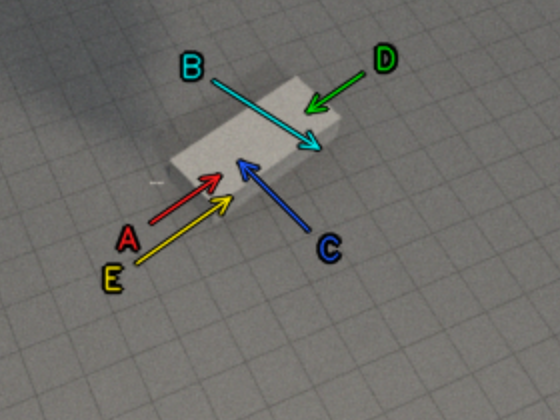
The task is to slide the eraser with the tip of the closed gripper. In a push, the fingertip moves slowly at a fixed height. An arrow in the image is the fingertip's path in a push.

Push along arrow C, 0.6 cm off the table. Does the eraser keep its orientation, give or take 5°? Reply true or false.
false
